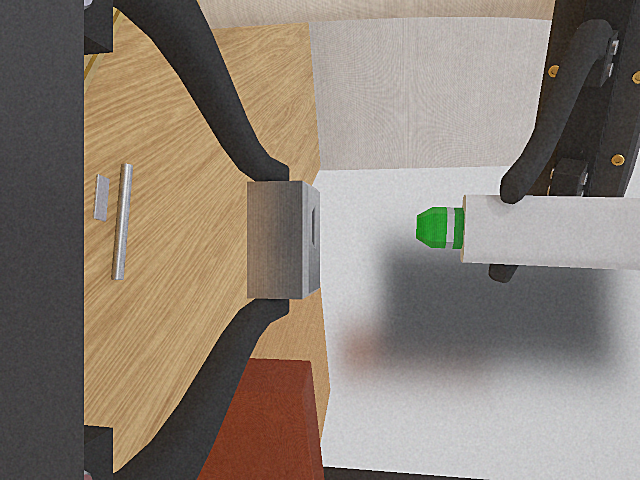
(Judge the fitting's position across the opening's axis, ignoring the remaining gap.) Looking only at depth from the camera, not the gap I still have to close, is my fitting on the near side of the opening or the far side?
It's on the far side.
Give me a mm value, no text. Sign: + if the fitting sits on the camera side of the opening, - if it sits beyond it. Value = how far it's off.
-5.4
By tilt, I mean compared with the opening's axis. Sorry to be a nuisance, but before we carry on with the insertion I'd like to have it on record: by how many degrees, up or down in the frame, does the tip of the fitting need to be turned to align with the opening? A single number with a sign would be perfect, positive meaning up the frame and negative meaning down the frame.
-2°
